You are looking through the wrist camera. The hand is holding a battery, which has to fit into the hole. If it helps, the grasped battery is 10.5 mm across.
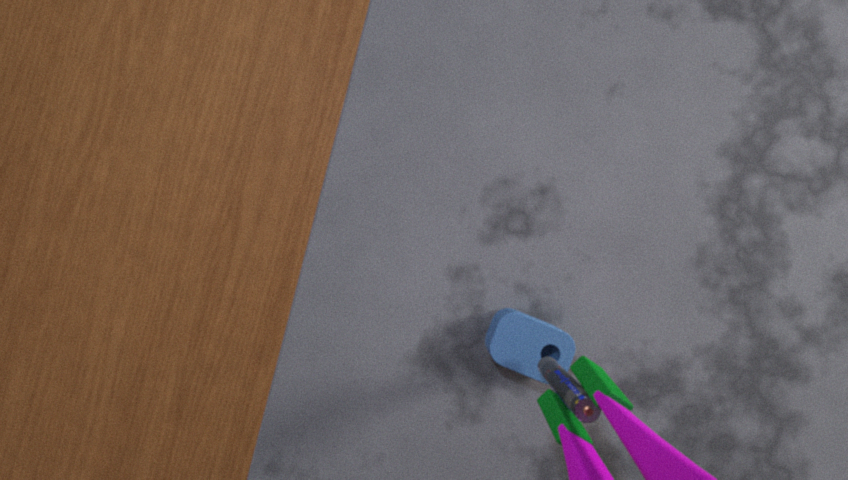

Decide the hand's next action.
Move the battery 4.6 mm right and 4.0 mm up in the image. Then push it straight in.

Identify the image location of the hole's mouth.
(550, 354)

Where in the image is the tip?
(547, 366)

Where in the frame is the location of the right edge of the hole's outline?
(560, 354)

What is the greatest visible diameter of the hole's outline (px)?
20 px

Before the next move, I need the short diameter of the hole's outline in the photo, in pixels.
20 px

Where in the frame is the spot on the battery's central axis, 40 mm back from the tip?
(582, 405)

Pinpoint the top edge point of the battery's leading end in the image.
(547, 356)

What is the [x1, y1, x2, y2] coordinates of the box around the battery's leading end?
[537, 356, 557, 375]

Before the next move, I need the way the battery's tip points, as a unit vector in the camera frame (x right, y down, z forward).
[0.05, 0.01, 1.00]

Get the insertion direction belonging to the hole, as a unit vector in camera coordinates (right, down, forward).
[0.03, 0.04, 1.00]

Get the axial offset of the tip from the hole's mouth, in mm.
7.3 mm

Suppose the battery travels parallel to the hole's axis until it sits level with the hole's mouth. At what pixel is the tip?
(542, 361)

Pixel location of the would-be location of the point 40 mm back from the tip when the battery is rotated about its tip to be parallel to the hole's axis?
(585, 402)
